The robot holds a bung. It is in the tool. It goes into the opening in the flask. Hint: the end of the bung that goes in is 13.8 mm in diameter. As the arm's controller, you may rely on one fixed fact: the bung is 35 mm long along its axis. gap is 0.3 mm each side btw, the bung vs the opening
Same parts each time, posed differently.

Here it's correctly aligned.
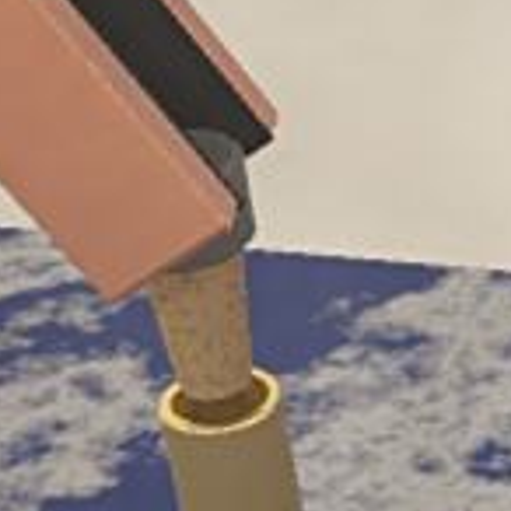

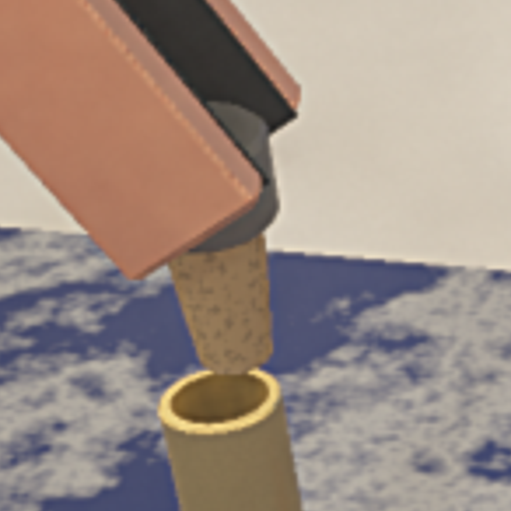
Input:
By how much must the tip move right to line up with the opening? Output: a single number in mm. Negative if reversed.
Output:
-3.5
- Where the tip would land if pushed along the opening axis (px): (244, 396)

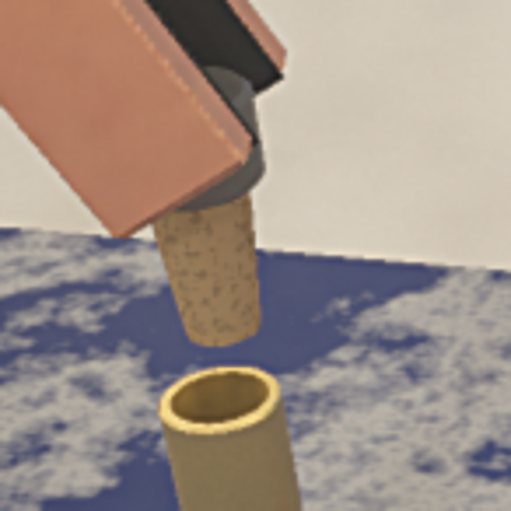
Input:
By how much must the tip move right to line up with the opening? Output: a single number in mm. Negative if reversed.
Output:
-2.6
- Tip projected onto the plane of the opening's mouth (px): (239, 402)

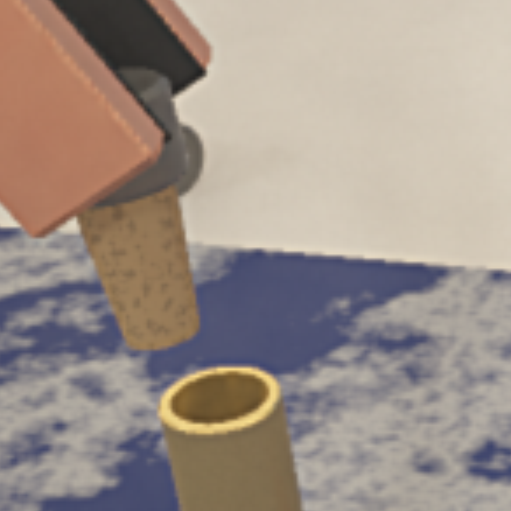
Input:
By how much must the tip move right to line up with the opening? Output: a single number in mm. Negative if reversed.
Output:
5.9
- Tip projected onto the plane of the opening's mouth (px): (181, 414)

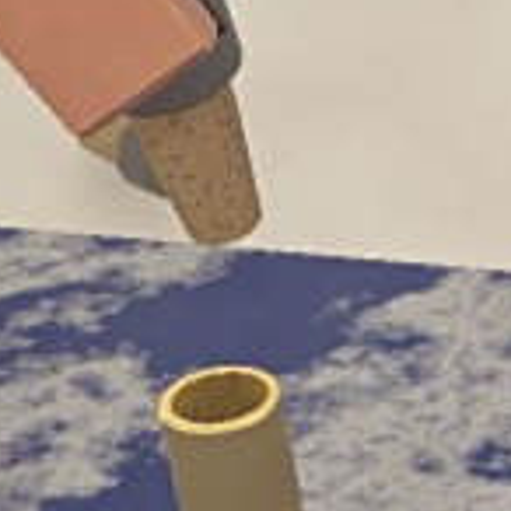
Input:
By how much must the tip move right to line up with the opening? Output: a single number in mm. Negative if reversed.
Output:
-5.4
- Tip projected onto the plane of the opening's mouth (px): (261, 415)

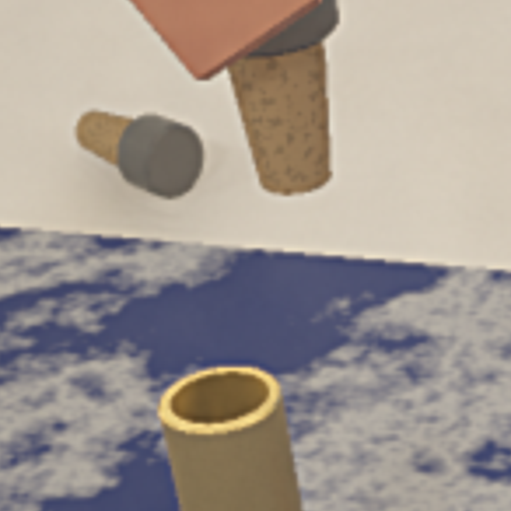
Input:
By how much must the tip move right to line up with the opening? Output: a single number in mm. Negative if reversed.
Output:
-16.5
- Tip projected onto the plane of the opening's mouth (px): (319, 323)

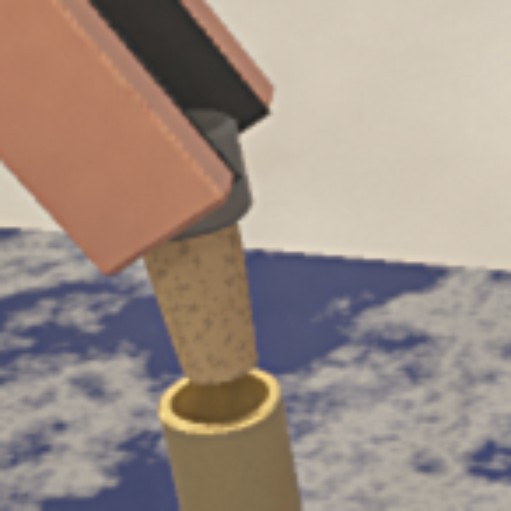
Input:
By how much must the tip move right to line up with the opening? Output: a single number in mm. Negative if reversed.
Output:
-1.1
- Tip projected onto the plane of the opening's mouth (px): (228, 401)

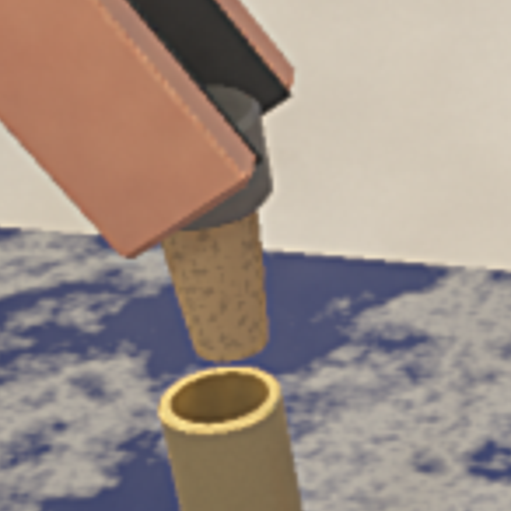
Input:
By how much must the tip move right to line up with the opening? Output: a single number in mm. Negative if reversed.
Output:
-3.2
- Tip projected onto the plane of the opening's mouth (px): (242, 397)
